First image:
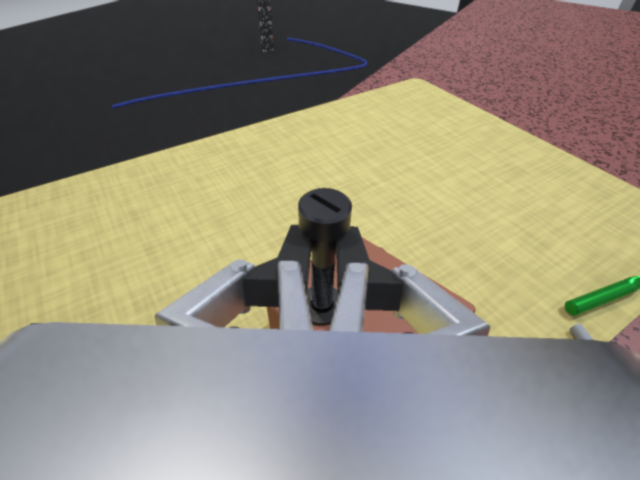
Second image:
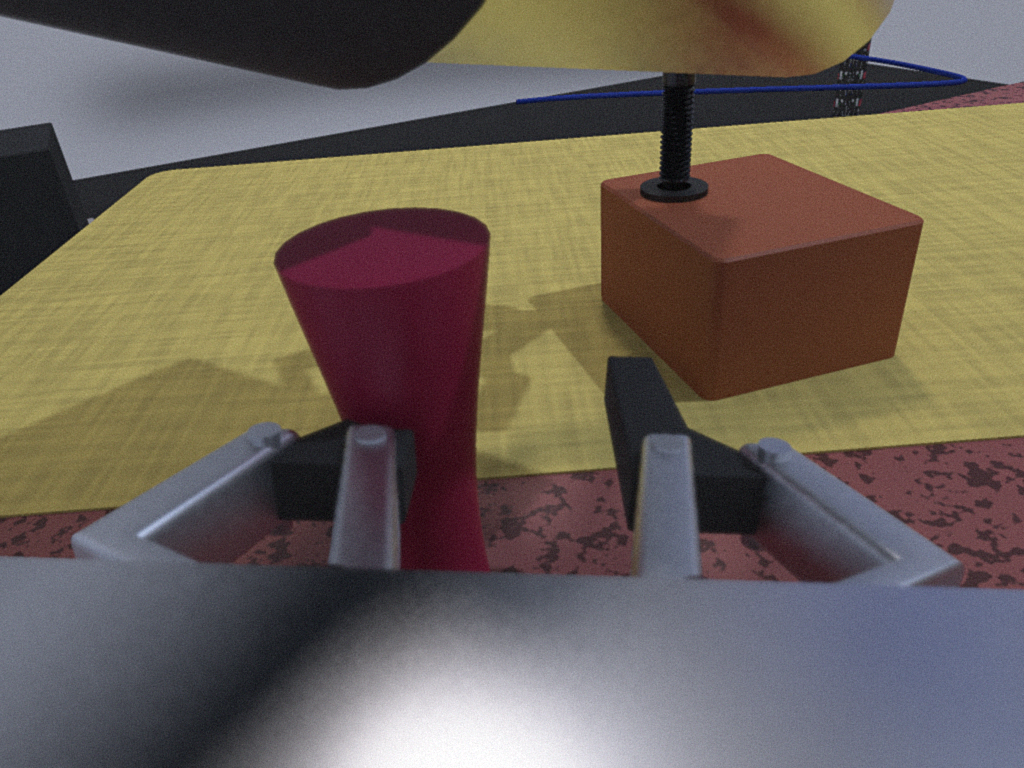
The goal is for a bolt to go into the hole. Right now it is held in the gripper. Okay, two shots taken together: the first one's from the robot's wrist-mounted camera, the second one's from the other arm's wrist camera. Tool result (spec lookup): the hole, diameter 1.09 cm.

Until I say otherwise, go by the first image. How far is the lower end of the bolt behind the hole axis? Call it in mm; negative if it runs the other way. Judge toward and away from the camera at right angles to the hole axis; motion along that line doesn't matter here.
0.1
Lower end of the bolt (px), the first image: [322, 300]
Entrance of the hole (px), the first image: [322, 303]
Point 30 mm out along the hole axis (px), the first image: [323, 260]
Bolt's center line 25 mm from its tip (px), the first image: [323, 265]
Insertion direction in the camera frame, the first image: [-0.01, 0.70, 0.72]
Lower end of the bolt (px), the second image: [674, 178]
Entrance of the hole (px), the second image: [674, 185]
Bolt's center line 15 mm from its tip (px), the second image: [676, 130]
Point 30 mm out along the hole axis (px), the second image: [678, 86]
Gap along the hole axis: 2.2 mm
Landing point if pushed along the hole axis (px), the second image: [674, 185]
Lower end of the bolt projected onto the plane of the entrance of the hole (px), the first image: [322, 303]
